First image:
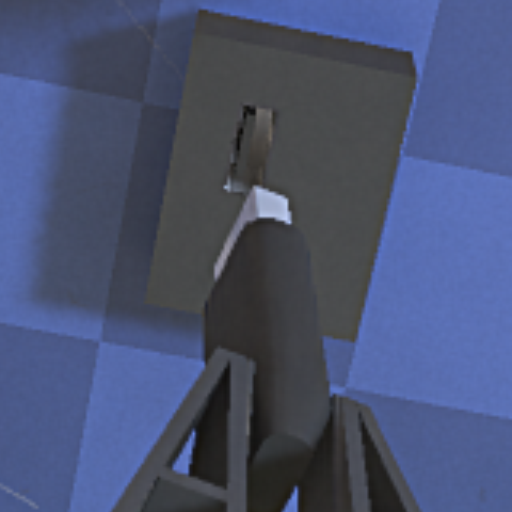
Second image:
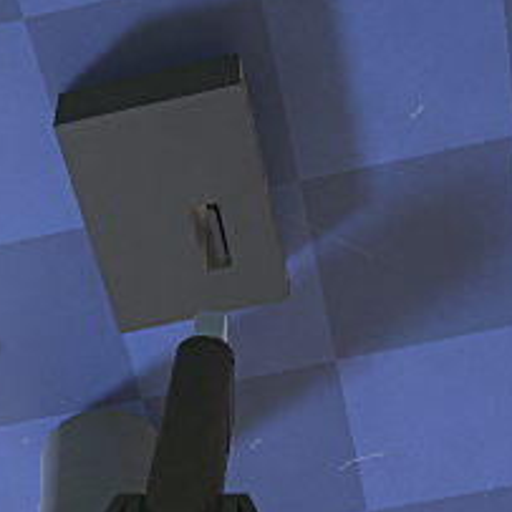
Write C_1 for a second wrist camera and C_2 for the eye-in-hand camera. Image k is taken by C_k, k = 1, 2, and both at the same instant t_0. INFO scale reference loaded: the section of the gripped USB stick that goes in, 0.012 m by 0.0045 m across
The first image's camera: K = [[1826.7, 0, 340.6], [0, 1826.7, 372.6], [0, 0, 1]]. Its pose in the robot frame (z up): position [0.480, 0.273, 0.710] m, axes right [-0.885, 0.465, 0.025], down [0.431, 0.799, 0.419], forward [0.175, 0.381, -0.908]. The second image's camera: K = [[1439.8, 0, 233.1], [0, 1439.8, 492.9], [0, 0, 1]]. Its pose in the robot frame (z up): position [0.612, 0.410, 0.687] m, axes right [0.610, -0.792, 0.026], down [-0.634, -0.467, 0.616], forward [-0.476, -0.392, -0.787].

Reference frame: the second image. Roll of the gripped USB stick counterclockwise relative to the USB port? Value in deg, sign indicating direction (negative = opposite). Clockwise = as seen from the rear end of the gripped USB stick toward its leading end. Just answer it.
-13

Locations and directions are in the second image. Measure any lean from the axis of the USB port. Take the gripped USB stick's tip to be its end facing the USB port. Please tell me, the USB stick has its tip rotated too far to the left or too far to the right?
Too far to the right.

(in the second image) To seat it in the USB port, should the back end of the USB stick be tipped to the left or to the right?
right

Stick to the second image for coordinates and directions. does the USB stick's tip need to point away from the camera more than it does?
no

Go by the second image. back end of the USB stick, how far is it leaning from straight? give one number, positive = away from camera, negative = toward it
-4°

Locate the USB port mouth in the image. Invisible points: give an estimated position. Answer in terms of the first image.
x=251, y=151

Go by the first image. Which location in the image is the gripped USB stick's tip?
x=250, y=233

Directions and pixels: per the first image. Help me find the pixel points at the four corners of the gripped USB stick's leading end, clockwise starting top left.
x=253, y=184, x=288, y=197, x=247, y=280, x=213, y=267

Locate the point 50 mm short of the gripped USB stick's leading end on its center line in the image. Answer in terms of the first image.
x=271, y=463

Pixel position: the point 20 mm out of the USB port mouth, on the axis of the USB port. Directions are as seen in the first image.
x=248, y=199

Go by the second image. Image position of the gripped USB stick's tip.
x=212, y=346

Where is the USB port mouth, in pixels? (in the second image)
x=211, y=237

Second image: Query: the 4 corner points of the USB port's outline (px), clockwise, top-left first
x=189, y=208, x=217, y=202, x=233, y=266, x=206, y=272

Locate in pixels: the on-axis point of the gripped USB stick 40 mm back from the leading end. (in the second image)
x=186, y=494

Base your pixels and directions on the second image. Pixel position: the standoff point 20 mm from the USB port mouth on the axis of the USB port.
x=213, y=298

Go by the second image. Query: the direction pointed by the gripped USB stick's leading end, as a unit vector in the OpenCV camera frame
[0.07, -0.56, 0.83]

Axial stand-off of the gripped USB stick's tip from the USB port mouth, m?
0.0331 m

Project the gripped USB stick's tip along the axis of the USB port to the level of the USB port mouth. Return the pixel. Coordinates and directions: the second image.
x=209, y=241

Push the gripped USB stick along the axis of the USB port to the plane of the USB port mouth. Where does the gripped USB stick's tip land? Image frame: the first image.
x=255, y=148

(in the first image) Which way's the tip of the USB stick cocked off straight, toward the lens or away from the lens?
Toward

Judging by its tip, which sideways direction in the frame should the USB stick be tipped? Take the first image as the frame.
Right

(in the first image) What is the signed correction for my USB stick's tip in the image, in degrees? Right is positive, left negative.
4°
